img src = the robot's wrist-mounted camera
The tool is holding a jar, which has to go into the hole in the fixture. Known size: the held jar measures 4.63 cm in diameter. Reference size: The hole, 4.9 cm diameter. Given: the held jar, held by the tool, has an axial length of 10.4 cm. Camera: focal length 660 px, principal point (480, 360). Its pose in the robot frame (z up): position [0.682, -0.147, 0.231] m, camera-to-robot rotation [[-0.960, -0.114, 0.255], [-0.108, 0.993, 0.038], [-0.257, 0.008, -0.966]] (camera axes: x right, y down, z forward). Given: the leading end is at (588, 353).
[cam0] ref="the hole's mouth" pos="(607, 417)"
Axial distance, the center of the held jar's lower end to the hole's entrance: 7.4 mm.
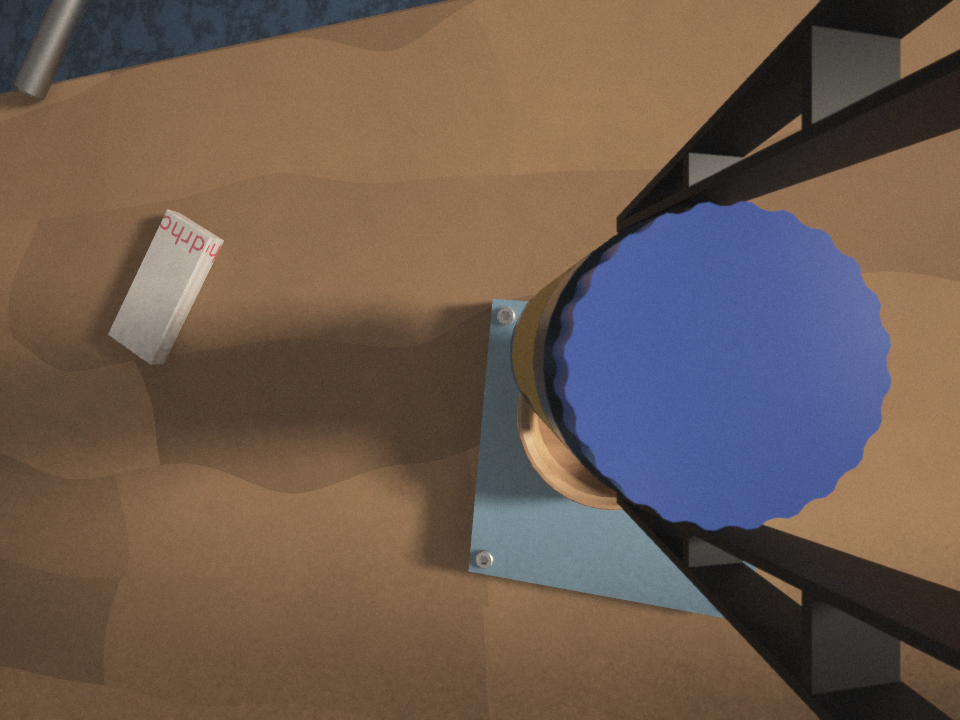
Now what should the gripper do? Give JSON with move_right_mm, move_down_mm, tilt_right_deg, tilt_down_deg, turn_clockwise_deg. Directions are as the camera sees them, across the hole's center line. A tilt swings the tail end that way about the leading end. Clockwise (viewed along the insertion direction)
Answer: {"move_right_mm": 5.0, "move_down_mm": 19.3, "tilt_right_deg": -16, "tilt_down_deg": -1, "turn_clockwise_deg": 0}

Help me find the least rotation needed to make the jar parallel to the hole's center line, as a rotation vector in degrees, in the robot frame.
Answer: [-1, 16, 0]

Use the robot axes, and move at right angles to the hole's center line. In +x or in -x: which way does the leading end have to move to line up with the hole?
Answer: -x

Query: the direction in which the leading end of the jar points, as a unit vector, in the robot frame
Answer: [0.27, 0.01, -0.96]

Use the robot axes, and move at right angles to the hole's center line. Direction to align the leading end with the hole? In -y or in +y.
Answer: +y

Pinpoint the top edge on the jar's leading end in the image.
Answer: (589, 280)

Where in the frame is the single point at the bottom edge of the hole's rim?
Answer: (607, 498)

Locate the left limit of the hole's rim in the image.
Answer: (527, 415)

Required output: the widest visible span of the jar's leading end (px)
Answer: 145 px

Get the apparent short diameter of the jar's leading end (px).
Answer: 143 px

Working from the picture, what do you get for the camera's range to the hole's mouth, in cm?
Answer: 20.2 cm

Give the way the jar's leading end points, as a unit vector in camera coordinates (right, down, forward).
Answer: [-0.01, -0.03, 1.00]

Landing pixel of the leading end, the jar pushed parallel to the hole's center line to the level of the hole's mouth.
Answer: (591, 353)
